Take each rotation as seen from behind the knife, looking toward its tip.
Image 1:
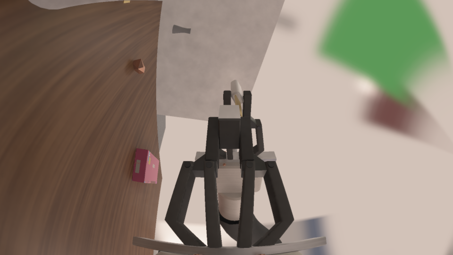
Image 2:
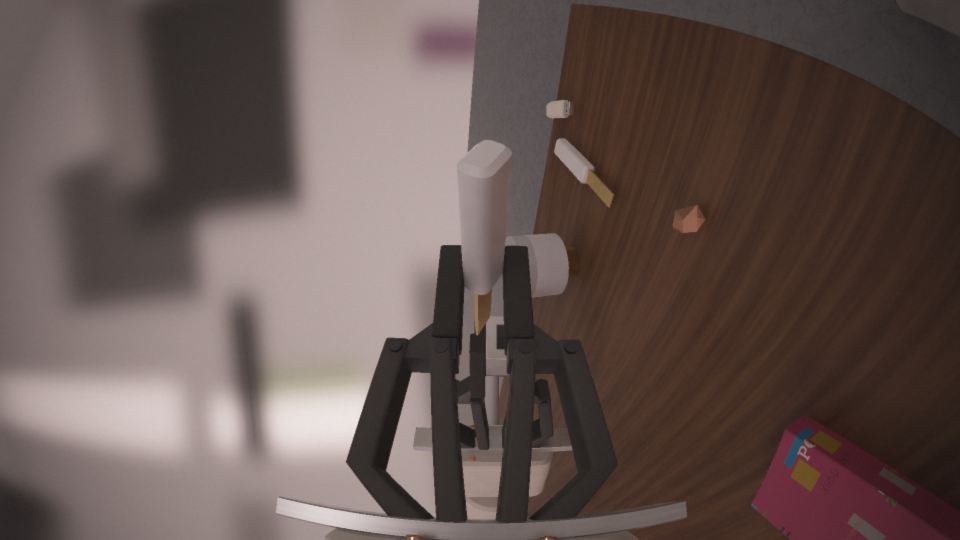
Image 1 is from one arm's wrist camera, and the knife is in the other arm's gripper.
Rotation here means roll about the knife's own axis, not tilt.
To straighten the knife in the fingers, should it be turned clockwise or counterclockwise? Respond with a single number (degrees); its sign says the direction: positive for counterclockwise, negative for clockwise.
+29
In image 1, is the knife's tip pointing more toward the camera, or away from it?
Toward
